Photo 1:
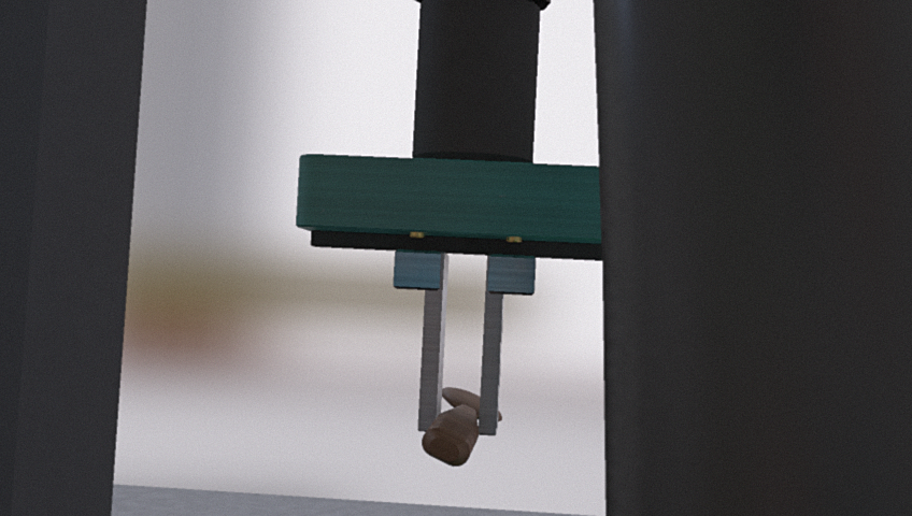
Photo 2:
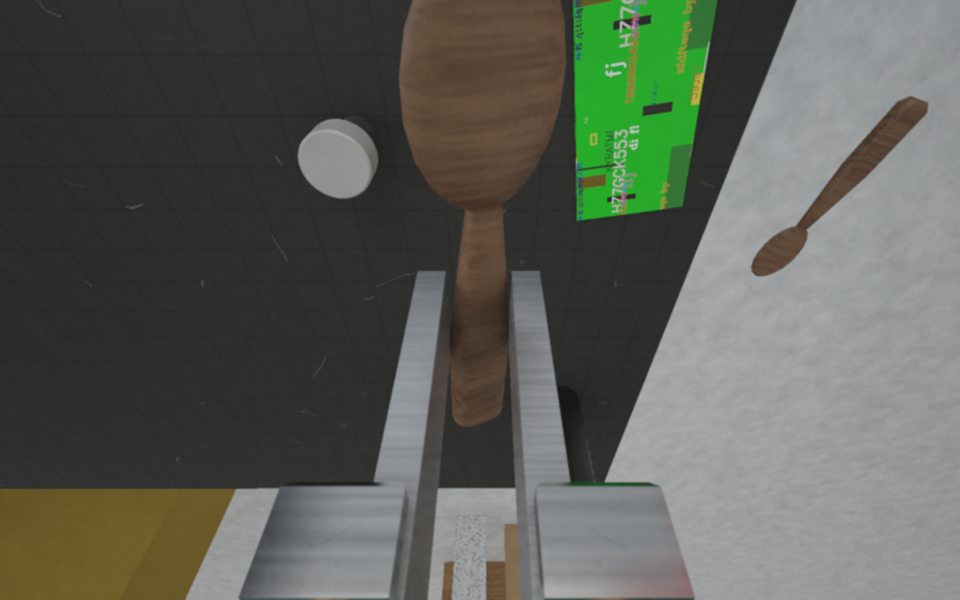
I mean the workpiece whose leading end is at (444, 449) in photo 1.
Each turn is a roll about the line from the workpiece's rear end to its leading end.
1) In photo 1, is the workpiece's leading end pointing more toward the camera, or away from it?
Toward

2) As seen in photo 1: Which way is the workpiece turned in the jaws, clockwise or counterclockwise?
Clockwise

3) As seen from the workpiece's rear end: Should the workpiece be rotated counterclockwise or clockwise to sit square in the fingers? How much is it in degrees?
Clockwise, 23°
